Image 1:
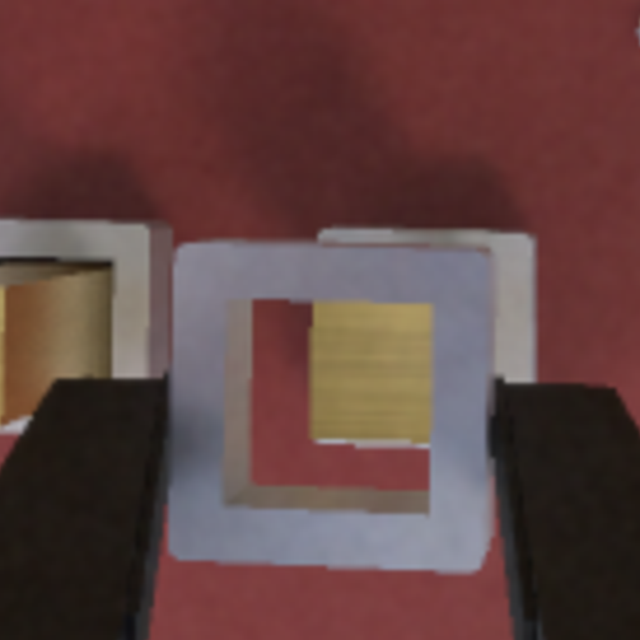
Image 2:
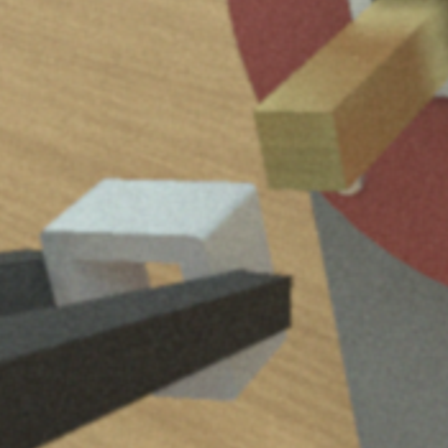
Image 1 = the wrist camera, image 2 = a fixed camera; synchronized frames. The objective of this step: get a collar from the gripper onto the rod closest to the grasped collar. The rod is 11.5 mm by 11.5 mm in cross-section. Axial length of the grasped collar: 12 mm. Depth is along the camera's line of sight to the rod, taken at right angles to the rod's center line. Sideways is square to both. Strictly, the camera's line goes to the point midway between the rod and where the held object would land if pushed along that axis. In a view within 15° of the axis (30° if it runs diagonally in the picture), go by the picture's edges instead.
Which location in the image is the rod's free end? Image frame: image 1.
(381, 369)
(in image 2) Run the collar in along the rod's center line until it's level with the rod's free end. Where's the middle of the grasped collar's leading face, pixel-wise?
(299, 155)
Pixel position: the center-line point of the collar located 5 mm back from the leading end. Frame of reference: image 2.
(172, 282)
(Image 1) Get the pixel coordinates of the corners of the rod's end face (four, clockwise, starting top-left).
(312, 295), (454, 299), (452, 444), (309, 438)
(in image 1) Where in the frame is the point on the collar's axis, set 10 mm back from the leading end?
(330, 403)
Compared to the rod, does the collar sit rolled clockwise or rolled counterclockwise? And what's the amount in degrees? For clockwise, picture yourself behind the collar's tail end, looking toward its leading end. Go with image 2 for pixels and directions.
0°
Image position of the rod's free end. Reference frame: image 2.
(299, 151)
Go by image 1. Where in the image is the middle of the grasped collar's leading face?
(346, 390)
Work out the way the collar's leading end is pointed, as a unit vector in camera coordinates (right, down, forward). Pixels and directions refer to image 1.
[0.13, 0.06, 0.99]
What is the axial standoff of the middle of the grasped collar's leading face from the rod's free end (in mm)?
26.8
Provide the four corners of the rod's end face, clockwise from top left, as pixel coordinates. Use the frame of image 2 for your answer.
(252, 111), (331, 111), (347, 191), (268, 189)
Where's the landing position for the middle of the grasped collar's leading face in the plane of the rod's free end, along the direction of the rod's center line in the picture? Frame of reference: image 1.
(384, 362)
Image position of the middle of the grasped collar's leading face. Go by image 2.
(194, 259)
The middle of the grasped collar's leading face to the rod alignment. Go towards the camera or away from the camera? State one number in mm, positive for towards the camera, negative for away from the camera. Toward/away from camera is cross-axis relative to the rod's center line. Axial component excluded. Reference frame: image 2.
+0.5
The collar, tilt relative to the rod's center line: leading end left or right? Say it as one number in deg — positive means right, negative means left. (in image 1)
0
